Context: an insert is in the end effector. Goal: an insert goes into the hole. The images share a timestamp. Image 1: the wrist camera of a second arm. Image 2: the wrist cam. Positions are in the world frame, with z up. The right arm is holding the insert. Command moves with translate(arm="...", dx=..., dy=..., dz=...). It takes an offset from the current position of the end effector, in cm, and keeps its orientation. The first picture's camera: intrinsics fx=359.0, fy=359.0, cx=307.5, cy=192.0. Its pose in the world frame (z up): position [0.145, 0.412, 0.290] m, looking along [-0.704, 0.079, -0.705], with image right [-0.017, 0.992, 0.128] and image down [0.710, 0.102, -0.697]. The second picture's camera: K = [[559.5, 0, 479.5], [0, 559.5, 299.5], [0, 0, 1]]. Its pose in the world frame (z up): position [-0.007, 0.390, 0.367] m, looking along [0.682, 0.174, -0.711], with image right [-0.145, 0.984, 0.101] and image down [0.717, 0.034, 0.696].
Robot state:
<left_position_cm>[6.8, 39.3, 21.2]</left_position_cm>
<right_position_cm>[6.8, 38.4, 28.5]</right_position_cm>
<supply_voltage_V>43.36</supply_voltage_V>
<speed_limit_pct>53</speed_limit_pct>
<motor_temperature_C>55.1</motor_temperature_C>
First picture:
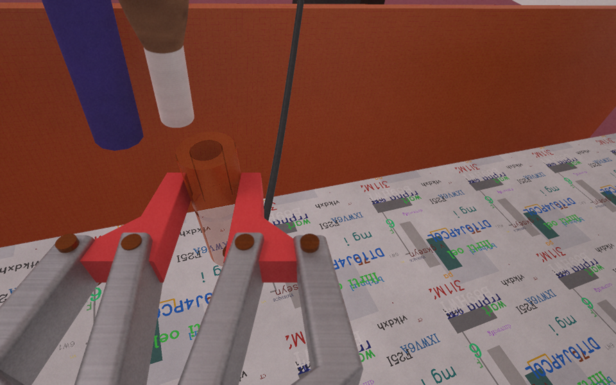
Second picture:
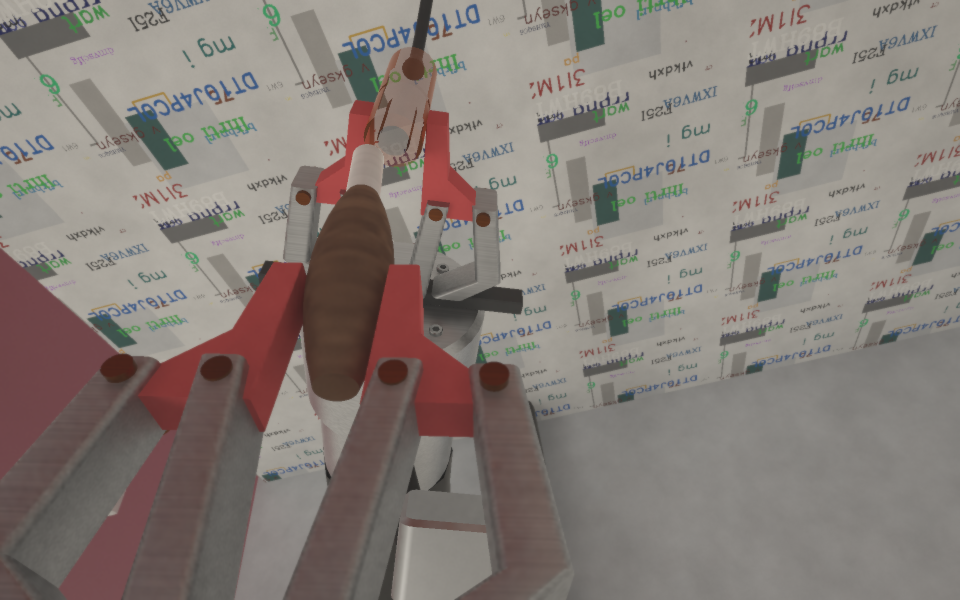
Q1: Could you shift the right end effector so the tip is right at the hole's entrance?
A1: translate(arm="right", dx=0.0, dy=0.6, dz=-0.9)
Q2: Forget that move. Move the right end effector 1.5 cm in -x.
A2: translate(arm="right", dx=-1.5, dy=0.0, dz=0.0)
